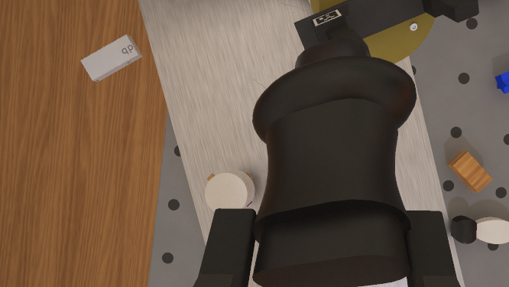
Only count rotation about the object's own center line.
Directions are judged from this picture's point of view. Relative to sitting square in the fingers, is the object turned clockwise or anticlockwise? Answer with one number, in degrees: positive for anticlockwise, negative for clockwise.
23

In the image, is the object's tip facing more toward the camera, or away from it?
Away
